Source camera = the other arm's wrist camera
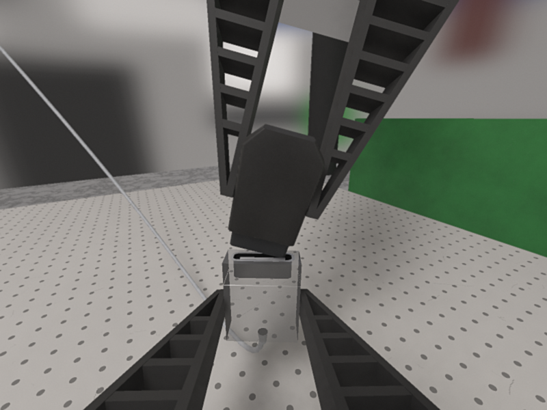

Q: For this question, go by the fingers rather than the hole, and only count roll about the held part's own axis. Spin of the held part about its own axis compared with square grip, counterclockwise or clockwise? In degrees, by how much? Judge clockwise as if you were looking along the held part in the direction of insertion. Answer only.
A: 0°

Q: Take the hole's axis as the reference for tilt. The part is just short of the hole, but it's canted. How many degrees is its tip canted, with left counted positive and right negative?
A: +12°

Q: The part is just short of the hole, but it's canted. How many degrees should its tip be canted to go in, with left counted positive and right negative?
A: -12°

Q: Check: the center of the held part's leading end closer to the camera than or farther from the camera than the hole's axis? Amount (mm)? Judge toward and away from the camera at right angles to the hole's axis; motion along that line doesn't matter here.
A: 1 mm farther

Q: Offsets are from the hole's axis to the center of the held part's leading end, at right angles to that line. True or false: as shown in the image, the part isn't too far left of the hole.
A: False

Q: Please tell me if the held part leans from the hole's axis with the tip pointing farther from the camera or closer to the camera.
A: farther

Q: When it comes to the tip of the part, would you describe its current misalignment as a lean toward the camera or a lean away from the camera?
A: Away
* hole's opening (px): (262, 256)
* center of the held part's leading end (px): (257, 248)
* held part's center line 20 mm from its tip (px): (268, 210)
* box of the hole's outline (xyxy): [233, 253, 291, 260]
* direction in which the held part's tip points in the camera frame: [-0.23, 0.79, 0.57]
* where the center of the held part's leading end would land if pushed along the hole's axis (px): (257, 255)
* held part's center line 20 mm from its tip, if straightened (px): (257, 202)
